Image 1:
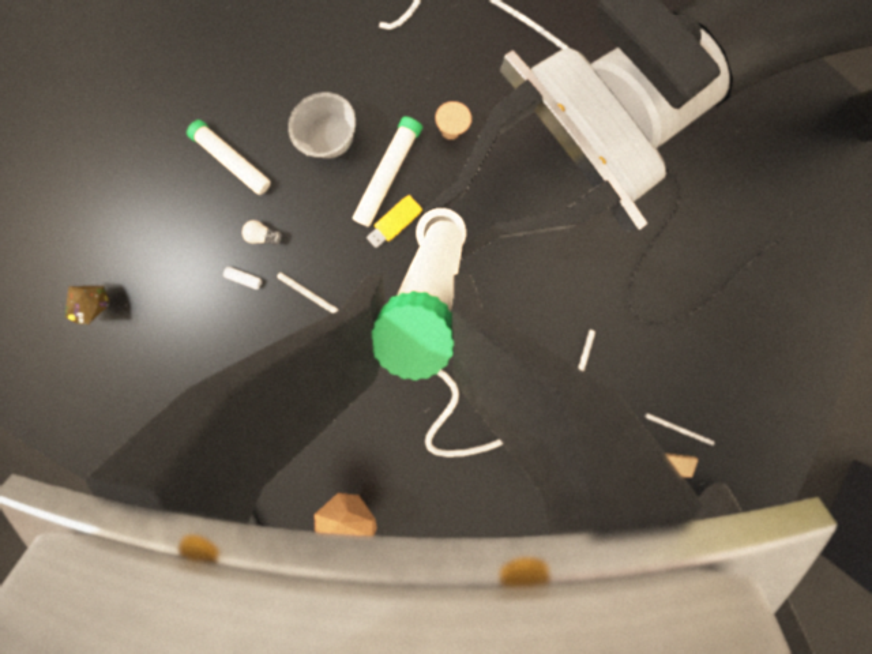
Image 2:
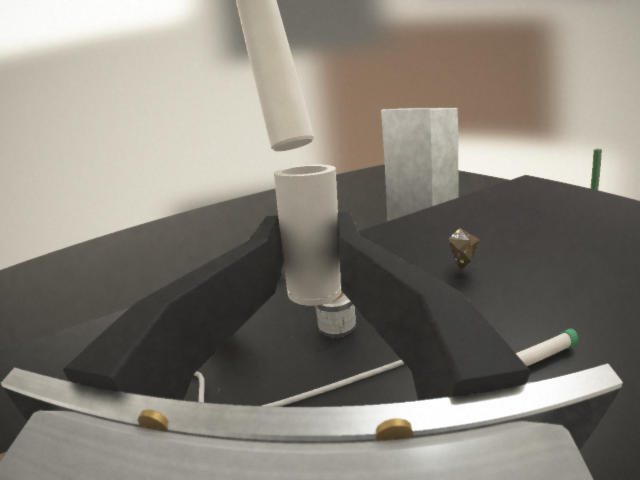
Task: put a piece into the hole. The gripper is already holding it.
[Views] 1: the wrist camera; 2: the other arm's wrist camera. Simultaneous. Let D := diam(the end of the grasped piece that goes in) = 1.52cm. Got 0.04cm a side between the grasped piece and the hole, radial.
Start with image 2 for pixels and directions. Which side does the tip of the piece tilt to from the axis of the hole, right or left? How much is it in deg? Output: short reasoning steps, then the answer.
Tip at [293, 145]
50 mm back along its center line: [262, 24]
If it were straight, that would be at [282, 4]
The difference has a component of 23.7 px left
At about 2.81 px/mm, that's 23.7 / 2.81 = 8.4 mm
Its back end leans asin(8.4 / 50) = 10° that way, so its tip points right
Answer: right, 10°
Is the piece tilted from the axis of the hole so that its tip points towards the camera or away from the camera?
towards
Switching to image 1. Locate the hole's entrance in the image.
[441, 232]
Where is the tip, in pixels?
[444, 238]
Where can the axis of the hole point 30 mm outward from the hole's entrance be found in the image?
[442, 224]
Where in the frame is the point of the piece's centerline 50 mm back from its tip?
[432, 275]
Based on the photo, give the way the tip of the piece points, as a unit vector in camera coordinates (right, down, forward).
[0.09, -0.42, 0.90]
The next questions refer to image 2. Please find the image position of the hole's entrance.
[304, 169]
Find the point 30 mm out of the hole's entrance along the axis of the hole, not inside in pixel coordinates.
[298, 83]
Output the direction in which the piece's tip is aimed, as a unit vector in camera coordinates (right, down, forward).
[0.25, 0.96, 0.08]
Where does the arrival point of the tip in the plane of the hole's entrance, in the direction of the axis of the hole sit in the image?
[295, 170]
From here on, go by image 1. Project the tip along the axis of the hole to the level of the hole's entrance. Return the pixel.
[444, 239]
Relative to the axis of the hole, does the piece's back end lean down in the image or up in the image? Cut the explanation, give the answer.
down
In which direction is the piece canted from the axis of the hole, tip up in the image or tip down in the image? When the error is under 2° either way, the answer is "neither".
up
